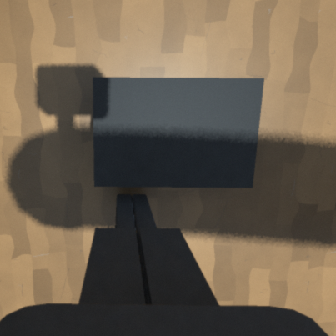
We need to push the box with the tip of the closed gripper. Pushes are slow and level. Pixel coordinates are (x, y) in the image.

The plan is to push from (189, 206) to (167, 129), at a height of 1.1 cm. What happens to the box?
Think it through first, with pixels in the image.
In the image, it goes mostly up.
The center of mass is at (170, 132).
The push's line passes through the center of mass.
Pushing up, through the center of mass, slides it with almost no turn.
Answer: It slides along with almost no turn.
